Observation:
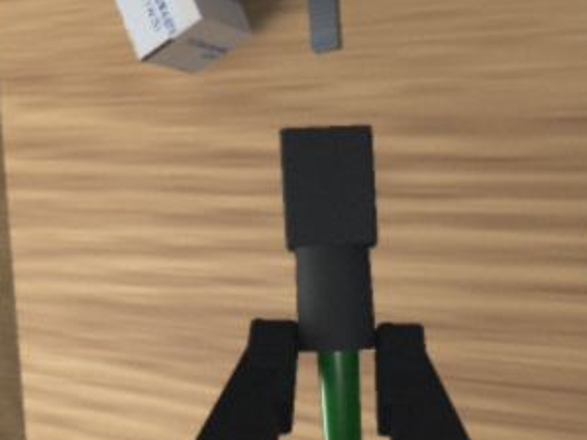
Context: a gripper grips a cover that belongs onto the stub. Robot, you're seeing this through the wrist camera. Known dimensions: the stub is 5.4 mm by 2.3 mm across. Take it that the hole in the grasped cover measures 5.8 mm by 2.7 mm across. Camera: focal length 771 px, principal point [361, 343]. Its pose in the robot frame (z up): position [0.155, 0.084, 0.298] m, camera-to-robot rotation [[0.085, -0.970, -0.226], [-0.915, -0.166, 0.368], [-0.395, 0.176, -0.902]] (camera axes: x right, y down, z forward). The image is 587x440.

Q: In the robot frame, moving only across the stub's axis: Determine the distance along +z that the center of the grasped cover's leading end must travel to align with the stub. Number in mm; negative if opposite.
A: 2.9
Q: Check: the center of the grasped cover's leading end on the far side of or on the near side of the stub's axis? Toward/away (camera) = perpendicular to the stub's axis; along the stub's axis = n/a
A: Far side
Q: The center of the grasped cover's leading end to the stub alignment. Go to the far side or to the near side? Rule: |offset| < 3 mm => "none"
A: Near side
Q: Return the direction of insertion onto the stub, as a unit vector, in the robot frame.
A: [0.97, 0.21, -0.12]
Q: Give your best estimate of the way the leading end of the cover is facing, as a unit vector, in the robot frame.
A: [0.97, 0.20, -0.12]
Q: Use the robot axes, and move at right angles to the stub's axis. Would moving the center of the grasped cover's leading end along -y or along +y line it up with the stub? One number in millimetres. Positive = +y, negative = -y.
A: -2.7
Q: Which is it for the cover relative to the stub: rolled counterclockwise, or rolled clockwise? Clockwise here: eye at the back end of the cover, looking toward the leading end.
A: Clockwise
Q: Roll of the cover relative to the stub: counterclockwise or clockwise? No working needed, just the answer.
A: Clockwise
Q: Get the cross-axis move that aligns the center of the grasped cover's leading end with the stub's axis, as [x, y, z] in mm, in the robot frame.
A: [1.0, -2.7, 2.9]
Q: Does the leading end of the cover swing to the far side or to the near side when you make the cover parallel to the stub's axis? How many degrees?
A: 0.1 degrees to the far side
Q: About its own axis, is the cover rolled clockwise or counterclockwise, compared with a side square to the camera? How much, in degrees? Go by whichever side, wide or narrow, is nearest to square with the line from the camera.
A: 0.4 degrees clockwise
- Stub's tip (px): [327, 51]
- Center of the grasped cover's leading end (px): [325, 135]
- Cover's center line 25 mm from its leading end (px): [333, 267]
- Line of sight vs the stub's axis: 71.0 degrees
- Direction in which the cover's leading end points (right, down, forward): [-0.05, -1.00, -0.03]
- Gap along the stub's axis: 14.2 mm
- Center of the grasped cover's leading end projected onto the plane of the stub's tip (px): [320, 59]
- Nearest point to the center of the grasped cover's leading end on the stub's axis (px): [332, 129]
